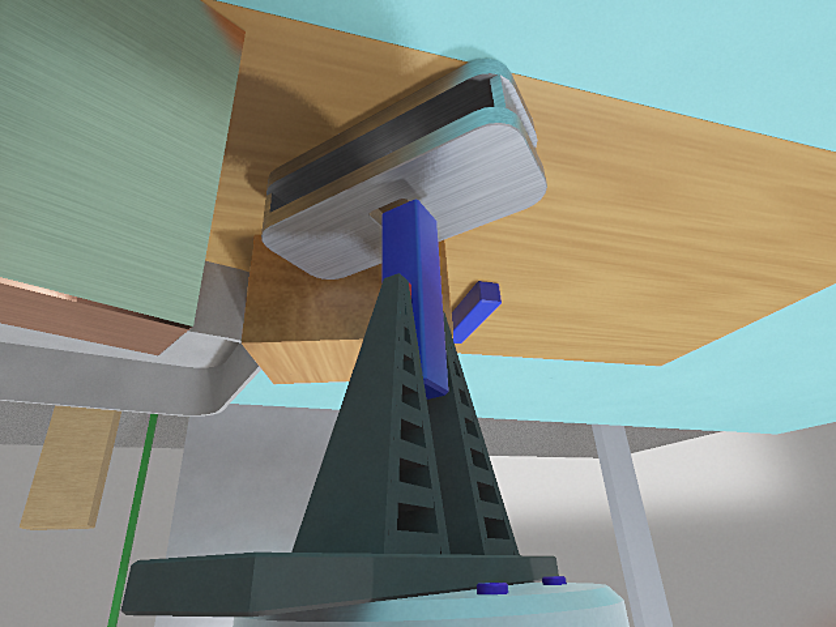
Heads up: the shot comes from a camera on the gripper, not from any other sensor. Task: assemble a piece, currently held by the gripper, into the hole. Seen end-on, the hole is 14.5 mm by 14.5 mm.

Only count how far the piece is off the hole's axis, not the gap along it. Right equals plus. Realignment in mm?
-3.8 mm
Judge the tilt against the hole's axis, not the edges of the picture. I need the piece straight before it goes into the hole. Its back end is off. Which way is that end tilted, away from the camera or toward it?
Toward the camera.
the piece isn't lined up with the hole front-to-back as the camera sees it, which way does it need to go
back, away from the camera
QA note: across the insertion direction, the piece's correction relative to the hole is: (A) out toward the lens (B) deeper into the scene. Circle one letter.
B
